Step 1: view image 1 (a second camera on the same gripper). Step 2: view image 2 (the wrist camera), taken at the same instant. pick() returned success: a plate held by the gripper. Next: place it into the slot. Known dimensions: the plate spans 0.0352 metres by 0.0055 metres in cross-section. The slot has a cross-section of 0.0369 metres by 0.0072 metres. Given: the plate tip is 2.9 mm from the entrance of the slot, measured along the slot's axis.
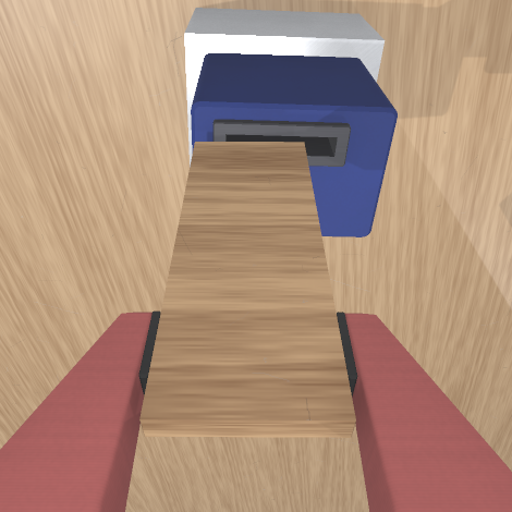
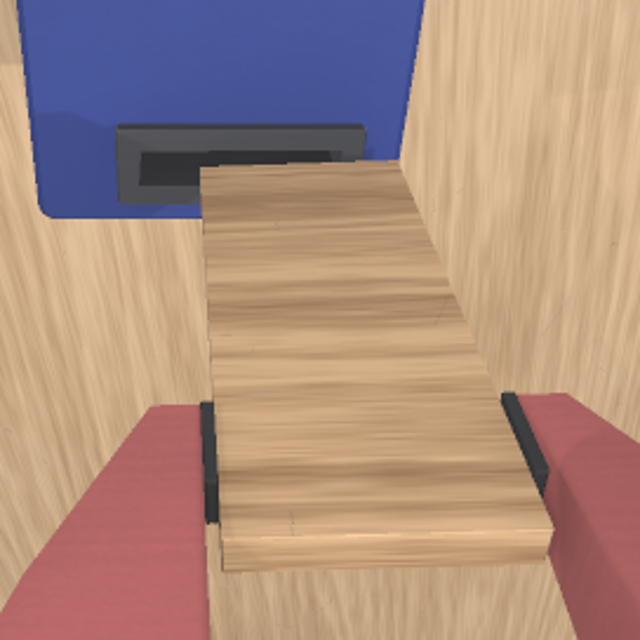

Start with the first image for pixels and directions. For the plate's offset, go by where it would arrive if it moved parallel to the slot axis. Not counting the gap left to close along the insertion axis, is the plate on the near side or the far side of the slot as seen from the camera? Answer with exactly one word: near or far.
near
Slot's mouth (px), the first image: (280, 145)
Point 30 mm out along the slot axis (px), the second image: (247, 262)
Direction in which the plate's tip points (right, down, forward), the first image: [0.00, -0.59, 0.81]
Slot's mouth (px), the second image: (239, 168)
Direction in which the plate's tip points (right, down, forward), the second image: [0.00, -0.61, 0.80]
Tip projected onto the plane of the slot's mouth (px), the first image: (249, 144)
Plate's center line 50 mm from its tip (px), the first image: (248, 259)
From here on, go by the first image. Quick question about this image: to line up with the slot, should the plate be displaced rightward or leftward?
It should be displaced rightward.
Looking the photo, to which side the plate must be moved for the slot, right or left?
Right
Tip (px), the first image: (249, 148)
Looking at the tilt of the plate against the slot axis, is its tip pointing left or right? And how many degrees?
Right, 1°
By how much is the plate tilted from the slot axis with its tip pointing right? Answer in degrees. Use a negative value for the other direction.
1
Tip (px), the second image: (297, 177)
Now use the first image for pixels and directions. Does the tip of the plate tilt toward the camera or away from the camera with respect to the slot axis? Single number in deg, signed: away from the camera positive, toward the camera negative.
-3
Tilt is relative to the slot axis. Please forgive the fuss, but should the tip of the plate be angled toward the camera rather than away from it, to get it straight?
No
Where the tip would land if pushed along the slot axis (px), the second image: (296, 169)
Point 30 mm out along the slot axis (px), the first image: (288, 196)
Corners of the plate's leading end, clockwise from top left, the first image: (195, 141), (304, 141), (302, 156), (196, 155)
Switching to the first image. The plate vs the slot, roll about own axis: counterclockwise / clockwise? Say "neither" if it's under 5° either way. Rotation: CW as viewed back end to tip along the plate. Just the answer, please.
neither
